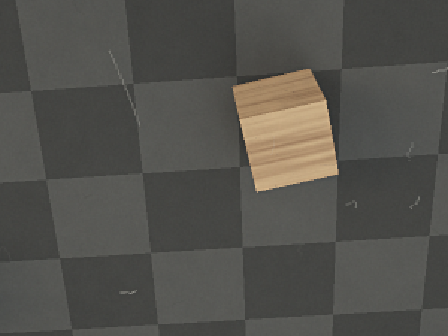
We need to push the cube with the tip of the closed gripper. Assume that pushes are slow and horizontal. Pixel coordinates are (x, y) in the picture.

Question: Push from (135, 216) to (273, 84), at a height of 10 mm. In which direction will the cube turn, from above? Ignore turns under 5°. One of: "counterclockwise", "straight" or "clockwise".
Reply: clockwise
